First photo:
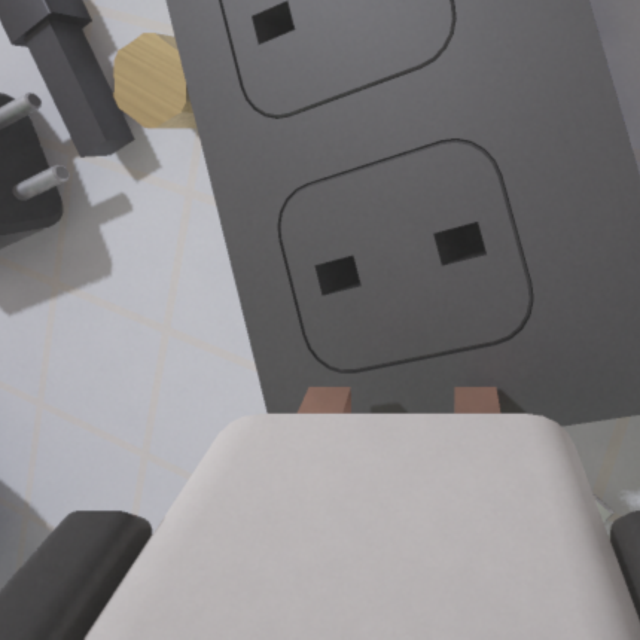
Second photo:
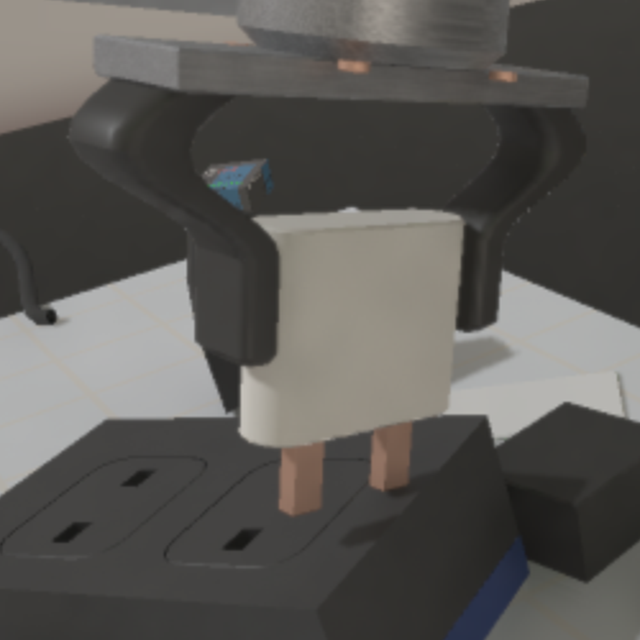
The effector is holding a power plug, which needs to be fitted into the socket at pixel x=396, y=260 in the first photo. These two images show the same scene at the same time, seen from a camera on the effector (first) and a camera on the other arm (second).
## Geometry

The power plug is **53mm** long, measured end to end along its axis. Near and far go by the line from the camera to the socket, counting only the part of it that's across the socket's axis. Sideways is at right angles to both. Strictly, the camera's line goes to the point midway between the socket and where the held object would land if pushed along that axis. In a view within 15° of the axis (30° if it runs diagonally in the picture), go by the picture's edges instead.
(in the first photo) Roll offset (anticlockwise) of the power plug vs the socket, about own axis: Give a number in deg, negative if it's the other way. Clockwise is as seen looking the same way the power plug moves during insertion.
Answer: -17
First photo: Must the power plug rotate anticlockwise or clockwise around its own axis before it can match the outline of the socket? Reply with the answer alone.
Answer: Anticlockwise
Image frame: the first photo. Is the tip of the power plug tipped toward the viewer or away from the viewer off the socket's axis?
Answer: Away
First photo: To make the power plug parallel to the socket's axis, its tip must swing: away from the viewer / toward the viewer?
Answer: Toward
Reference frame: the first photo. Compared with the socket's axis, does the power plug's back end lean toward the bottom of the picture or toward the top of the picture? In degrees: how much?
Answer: Down, 17 degrees
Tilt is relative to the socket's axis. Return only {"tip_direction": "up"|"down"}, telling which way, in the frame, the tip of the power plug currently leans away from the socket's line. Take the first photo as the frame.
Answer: {"tip_direction": "up"}
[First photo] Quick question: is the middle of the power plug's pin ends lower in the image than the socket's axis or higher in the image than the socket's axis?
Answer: Lower
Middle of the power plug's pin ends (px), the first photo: (403, 397)
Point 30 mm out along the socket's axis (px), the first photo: (293, 294)
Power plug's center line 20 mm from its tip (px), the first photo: (391, 482)
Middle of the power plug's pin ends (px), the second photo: (345, 498)
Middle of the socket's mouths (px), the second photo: (274, 508)
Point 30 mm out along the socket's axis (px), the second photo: (225, 374)
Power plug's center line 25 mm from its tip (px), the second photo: (353, 371)
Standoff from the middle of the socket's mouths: 4.6 mm
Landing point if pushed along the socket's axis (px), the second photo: (352, 518)
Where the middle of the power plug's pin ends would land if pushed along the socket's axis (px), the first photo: (413, 387)
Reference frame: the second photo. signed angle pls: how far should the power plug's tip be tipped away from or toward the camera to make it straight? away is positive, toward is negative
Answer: +3°
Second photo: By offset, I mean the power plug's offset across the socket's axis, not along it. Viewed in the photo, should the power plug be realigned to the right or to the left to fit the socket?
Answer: Left
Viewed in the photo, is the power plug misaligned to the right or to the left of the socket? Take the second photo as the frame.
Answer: Right
